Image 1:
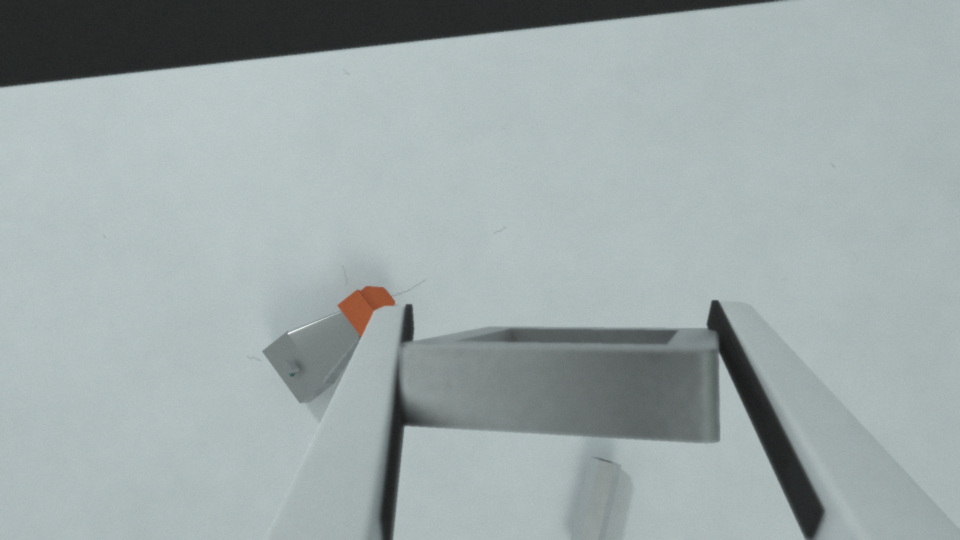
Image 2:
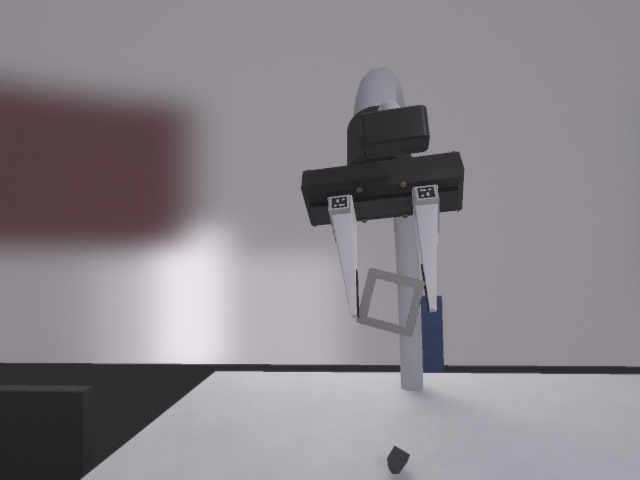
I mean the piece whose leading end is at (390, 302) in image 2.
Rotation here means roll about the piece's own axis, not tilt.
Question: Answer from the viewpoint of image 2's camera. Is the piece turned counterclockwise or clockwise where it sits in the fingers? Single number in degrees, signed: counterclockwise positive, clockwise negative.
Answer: -19.2

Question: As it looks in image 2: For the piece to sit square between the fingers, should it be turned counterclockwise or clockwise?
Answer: Counterclockwise
